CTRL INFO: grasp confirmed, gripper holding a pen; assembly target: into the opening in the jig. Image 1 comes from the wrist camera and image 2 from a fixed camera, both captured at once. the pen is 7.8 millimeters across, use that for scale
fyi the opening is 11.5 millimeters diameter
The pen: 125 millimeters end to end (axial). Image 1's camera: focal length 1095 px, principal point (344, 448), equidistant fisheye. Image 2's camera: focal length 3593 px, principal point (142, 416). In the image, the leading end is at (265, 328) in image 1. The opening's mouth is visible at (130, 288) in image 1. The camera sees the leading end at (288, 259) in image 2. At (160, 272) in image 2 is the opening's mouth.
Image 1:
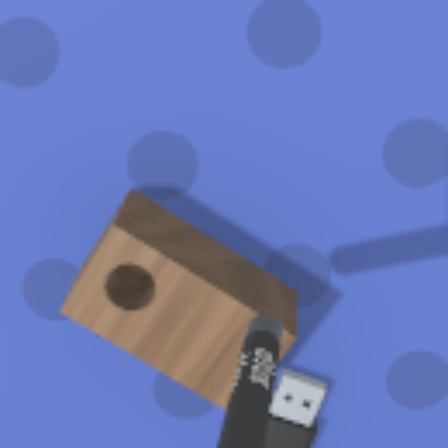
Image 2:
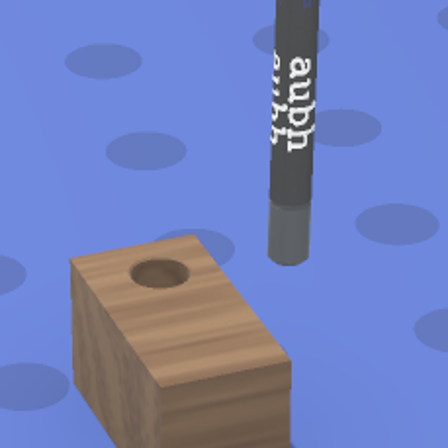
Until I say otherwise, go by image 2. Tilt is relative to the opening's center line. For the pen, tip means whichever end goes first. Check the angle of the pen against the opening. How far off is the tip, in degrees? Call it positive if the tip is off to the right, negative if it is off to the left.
-2°
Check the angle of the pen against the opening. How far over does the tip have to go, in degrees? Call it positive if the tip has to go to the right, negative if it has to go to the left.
+2°
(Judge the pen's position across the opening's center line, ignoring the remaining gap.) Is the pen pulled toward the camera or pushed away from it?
pulled
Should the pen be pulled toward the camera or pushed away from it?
pushed
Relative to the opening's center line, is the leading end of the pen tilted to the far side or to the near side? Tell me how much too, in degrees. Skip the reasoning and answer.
Near side, 6°
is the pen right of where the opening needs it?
yes
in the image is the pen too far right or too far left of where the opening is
too far right
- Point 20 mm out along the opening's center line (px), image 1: (117, 323)
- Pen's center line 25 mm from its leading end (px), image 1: (256, 369)
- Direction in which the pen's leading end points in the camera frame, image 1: [0.00, -0.42, 0.91]
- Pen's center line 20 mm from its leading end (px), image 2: (291, 159)
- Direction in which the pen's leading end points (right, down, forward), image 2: [-0.02, 0.89, 0.45]
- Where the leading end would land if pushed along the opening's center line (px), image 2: (287, 328)
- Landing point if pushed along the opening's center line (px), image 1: (267, 302)
